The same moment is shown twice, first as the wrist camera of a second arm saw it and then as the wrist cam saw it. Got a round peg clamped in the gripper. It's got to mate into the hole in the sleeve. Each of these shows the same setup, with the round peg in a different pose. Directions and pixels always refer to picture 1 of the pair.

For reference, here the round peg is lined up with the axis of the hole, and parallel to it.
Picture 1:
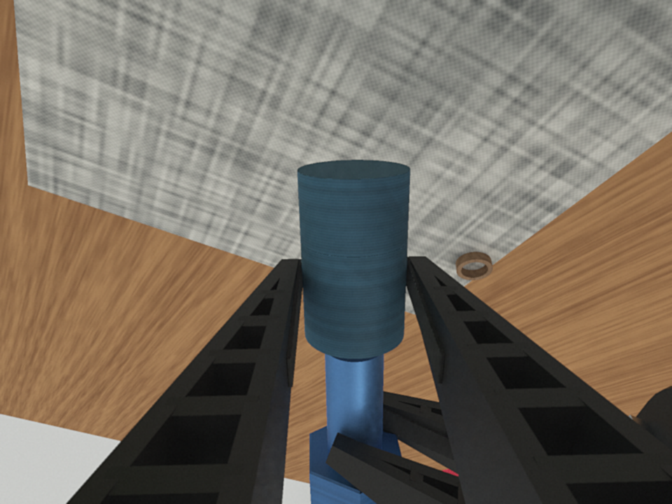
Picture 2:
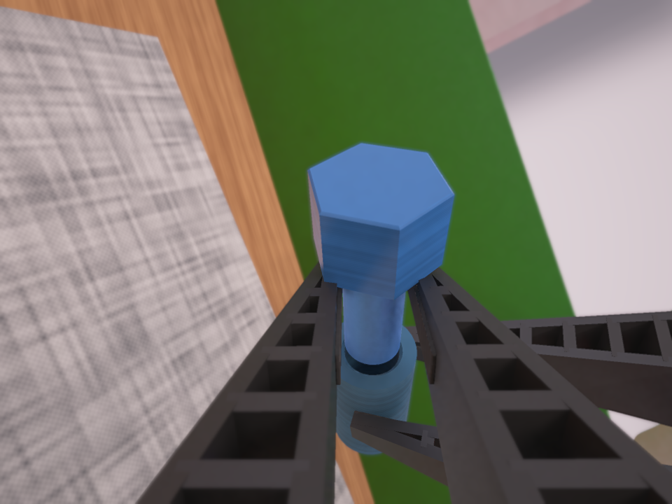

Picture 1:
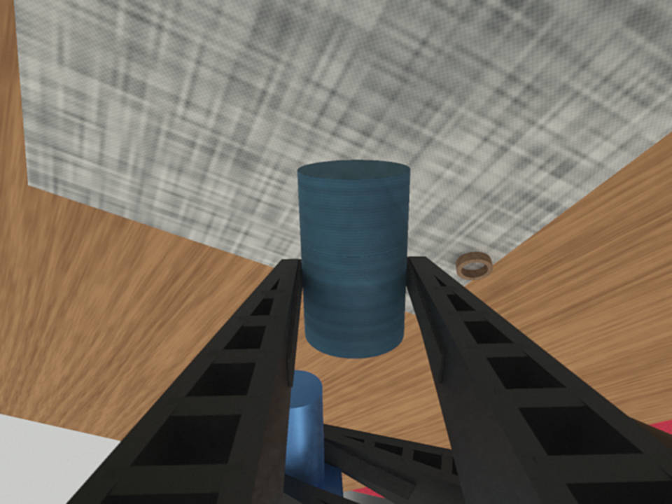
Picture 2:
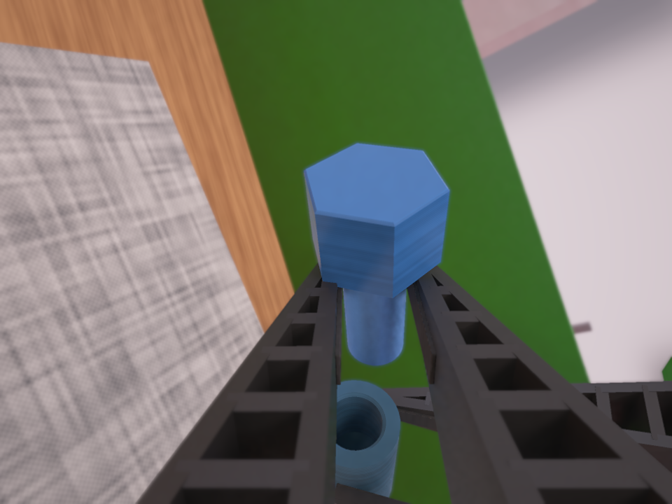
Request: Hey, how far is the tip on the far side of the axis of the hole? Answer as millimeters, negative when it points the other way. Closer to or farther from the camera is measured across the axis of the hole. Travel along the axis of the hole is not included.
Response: -1
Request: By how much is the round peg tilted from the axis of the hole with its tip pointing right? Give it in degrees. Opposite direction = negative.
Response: 0.5
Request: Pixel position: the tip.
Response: [293, 388]
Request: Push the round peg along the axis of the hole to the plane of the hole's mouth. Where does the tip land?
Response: [290, 335]
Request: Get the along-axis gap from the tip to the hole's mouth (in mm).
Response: 16 mm

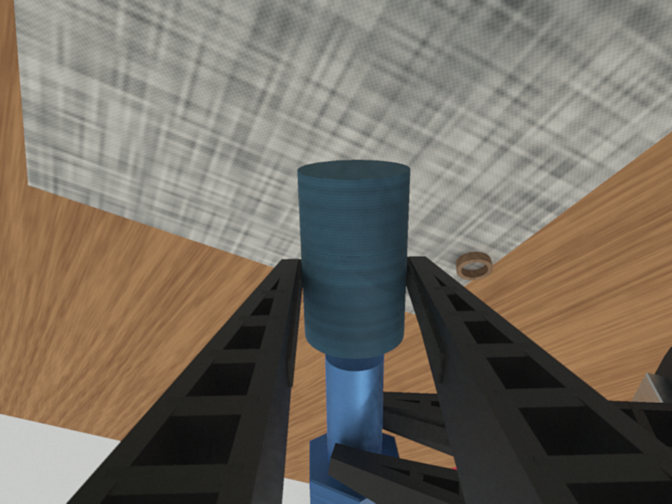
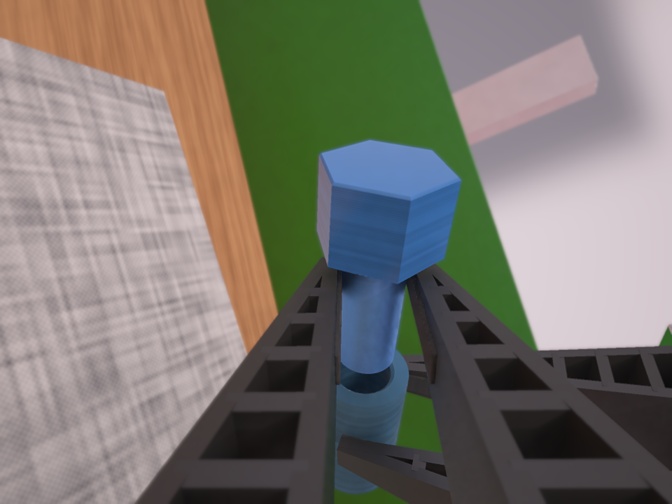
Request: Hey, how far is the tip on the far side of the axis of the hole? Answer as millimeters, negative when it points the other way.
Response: 0
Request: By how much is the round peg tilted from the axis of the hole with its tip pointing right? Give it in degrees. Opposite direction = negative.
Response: 0.2
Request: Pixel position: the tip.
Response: [354, 354]
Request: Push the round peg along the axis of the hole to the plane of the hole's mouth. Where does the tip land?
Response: [354, 331]
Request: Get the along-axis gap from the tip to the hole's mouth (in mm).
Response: 7 mm

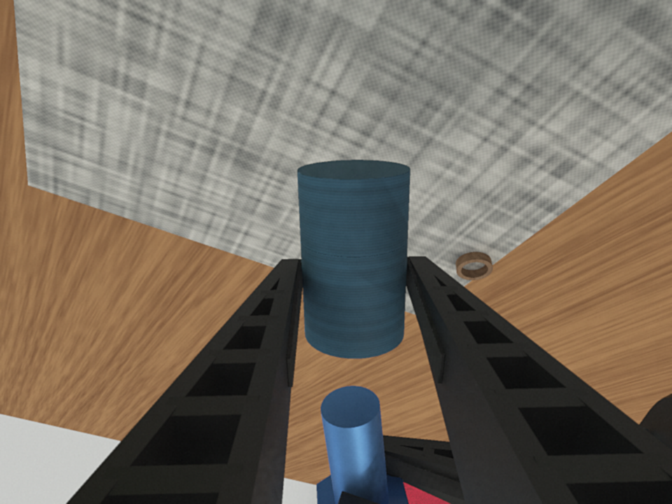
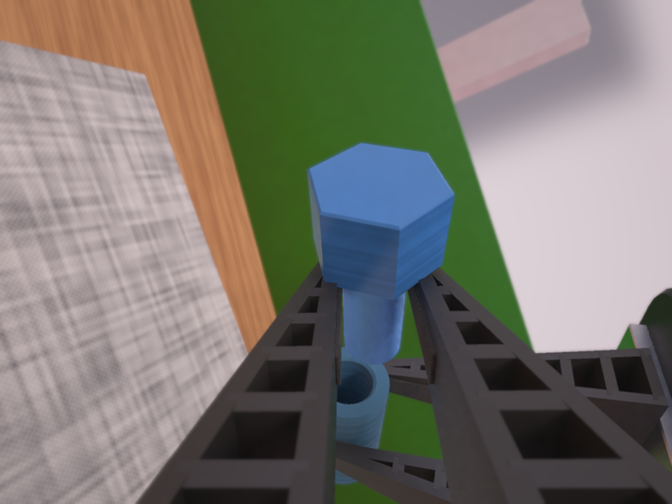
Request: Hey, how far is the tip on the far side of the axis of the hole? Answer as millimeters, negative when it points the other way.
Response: -6
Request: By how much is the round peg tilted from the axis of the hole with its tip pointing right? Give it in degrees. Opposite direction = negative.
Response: -5.2
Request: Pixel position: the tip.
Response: [350, 405]
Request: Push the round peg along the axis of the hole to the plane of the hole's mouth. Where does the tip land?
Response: [349, 342]
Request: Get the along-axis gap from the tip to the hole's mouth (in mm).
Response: 19 mm
